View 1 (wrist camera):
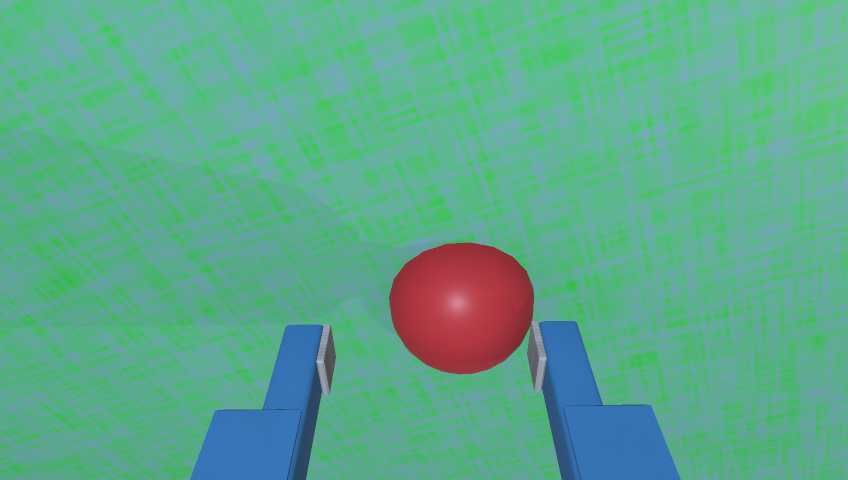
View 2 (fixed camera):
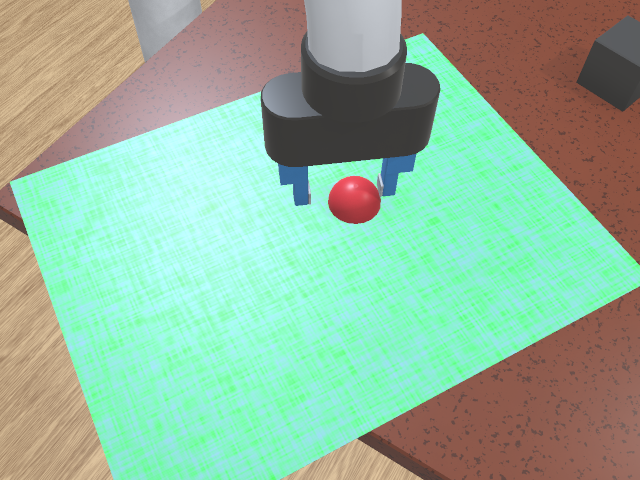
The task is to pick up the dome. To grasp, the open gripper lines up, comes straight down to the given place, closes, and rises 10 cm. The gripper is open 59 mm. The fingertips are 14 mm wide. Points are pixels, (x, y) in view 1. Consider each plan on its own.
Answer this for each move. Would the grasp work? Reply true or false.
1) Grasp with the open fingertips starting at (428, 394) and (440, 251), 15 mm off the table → false
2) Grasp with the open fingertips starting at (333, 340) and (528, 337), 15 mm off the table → false
